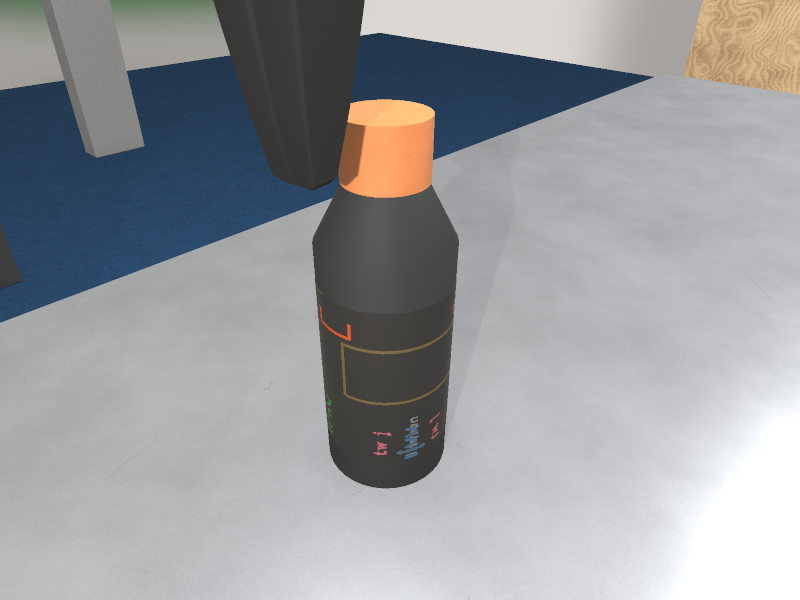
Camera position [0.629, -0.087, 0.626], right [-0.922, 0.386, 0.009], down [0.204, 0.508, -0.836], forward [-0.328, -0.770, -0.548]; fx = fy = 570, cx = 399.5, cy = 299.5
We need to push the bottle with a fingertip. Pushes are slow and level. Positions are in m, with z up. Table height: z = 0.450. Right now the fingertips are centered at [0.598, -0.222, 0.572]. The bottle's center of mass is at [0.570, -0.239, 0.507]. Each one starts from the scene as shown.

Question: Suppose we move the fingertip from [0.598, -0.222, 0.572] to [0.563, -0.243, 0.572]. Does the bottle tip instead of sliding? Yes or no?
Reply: Yes

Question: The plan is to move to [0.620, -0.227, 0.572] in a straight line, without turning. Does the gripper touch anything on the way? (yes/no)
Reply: no

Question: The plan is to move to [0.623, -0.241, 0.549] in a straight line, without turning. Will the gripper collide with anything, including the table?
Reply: No.

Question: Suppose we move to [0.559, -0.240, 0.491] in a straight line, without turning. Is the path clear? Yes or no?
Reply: No

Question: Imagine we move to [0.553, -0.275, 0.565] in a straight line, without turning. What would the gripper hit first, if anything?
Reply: The bottle

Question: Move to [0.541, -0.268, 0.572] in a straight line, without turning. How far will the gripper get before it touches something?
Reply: About 0.015 m
